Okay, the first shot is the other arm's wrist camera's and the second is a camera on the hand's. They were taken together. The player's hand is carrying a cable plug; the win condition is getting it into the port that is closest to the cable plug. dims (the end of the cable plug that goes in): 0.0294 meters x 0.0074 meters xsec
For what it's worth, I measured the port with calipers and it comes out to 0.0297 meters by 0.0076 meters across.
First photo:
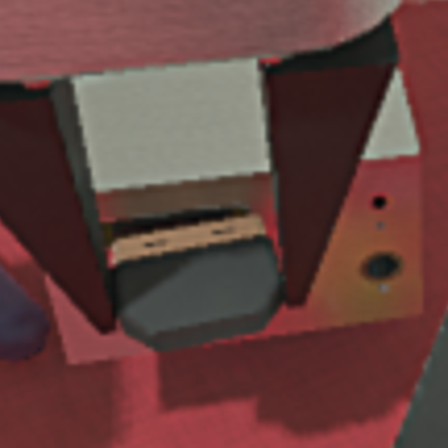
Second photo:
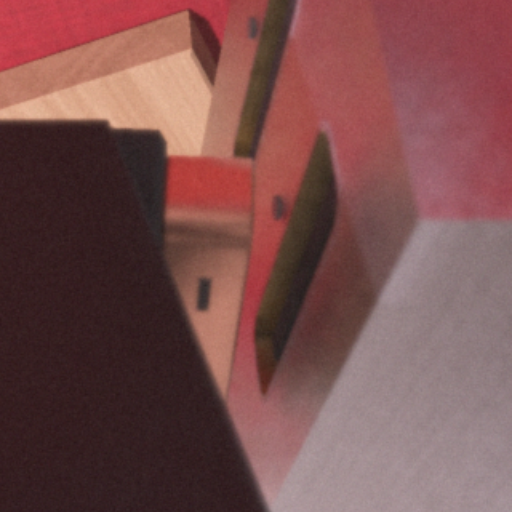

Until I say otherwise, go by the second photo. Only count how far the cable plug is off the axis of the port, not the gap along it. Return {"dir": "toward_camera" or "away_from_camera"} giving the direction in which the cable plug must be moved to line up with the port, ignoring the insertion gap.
{"dir": "toward_camera"}
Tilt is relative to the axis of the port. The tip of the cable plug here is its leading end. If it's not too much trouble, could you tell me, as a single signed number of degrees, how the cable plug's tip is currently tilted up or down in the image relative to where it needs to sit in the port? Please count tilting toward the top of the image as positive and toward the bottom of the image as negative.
-4°
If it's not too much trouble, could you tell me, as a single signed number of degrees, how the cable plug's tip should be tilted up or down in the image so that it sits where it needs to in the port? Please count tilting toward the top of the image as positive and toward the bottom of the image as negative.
+4°
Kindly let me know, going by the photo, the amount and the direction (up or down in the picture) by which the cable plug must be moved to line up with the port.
Up, 1.5 mm
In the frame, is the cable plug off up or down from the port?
down
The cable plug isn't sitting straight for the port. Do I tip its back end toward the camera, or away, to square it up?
Toward
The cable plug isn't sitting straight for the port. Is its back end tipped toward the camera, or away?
Away
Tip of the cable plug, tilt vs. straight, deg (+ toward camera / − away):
7°
